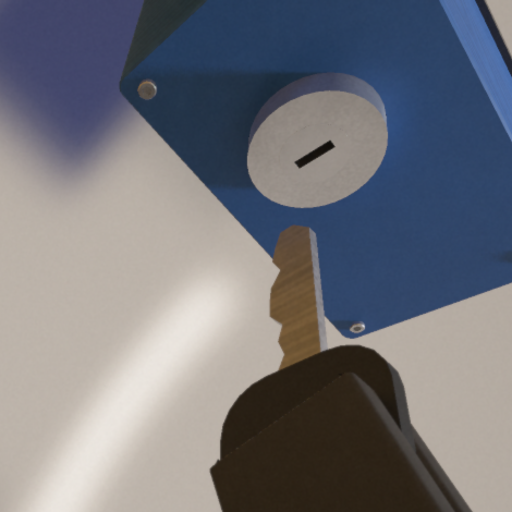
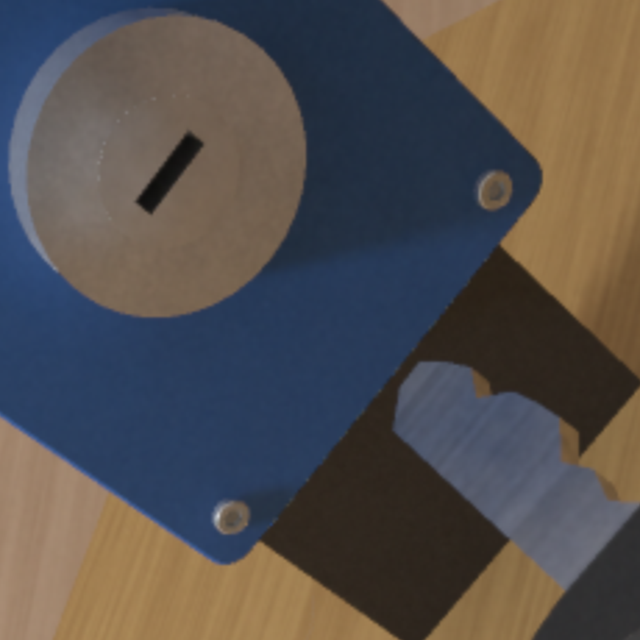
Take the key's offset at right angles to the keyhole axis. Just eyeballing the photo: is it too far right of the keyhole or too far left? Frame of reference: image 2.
It's too far right.
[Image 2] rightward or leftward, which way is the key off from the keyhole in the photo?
rightward
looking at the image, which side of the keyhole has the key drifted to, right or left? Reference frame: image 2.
right
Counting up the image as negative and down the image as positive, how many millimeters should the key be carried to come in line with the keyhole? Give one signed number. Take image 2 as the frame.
-9.0 mm
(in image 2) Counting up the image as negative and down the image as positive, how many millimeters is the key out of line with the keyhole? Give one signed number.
+9.0 mm
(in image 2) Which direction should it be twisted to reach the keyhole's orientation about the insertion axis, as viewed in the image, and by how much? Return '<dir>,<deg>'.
clockwise,3
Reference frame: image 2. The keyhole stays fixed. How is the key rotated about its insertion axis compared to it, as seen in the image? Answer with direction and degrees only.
counterclockwise 3 degrees
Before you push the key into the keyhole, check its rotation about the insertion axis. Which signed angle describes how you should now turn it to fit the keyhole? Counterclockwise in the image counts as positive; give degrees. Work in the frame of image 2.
-3°
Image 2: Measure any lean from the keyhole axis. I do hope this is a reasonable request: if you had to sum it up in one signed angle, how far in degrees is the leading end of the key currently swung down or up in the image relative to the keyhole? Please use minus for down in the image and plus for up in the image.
+2°
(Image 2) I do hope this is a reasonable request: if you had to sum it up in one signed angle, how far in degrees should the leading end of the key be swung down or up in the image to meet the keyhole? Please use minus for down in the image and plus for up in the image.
-2°
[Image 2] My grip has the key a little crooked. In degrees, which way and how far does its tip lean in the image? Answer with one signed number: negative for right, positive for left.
-3°
